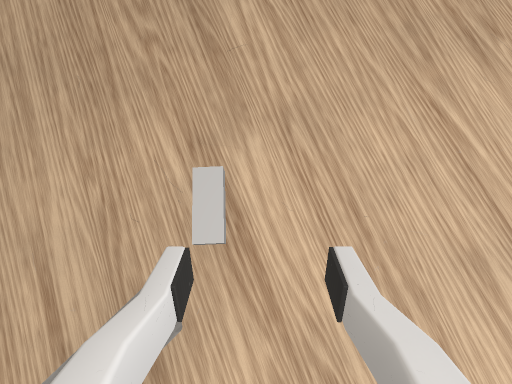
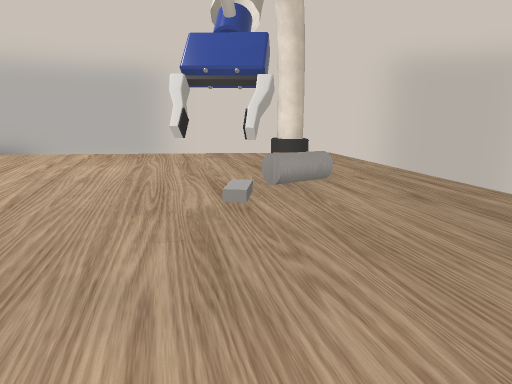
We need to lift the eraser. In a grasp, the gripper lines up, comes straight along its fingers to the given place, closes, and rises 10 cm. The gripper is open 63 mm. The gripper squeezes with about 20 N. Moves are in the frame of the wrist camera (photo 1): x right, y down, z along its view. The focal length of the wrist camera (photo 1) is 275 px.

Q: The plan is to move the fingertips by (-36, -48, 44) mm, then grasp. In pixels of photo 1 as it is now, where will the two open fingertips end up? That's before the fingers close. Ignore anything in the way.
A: (151, 169) and (251, 169)

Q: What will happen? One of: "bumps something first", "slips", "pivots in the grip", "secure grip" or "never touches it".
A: never touches it

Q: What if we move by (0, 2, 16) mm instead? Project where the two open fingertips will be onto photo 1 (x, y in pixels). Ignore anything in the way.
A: (198, 260) and (318, 260)

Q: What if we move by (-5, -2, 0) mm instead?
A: (181, 258) and (316, 258)

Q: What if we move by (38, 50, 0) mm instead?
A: (273, 369) and (408, 369)

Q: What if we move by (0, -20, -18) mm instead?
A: (181, 224) and (337, 224)
